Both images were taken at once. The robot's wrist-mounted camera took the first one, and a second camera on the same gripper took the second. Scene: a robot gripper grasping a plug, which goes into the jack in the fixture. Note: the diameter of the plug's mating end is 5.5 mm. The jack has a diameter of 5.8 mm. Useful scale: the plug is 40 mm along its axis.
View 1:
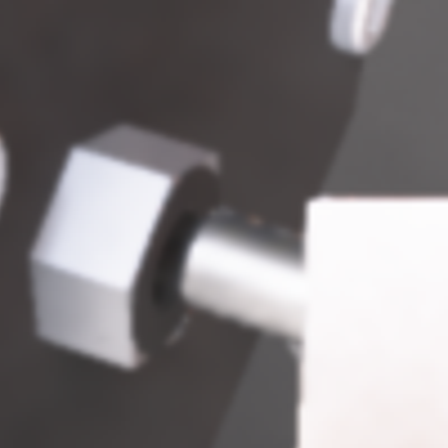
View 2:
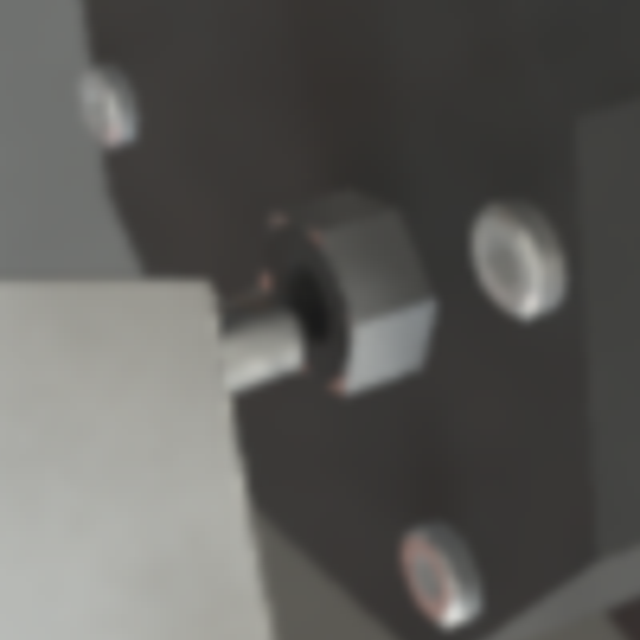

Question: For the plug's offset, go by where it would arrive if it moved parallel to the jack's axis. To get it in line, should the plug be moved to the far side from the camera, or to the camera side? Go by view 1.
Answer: To the far side from the camera, 1.2 mm.
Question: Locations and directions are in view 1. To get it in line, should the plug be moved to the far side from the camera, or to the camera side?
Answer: To the far side from the camera, 1.2 mm.
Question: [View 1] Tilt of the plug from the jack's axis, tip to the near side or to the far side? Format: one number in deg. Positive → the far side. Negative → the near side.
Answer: 1.3
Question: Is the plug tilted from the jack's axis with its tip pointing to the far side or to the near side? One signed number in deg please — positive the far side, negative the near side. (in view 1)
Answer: 1.3
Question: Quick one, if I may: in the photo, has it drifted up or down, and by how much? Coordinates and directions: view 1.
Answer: Up, 0.7 mm
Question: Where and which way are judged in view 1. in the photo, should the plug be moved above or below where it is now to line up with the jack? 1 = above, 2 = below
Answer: 2
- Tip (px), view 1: (194, 252)
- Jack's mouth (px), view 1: (175, 259)
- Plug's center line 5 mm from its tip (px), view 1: (277, 281)
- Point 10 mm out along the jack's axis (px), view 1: (342, 314)
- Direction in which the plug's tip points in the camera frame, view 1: [-0.91, -0.29, 0.29]
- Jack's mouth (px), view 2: (308, 302)
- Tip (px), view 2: (289, 324)
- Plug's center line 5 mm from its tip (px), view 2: (223, 348)
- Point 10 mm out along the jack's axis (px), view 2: (171, 346)
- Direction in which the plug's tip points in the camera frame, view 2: [0.90, -0.28, 0.33]
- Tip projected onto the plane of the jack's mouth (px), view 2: (307, 318)
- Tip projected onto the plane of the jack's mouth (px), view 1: (172, 245)
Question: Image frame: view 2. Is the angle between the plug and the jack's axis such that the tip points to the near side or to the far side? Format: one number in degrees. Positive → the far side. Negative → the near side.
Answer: 1.1
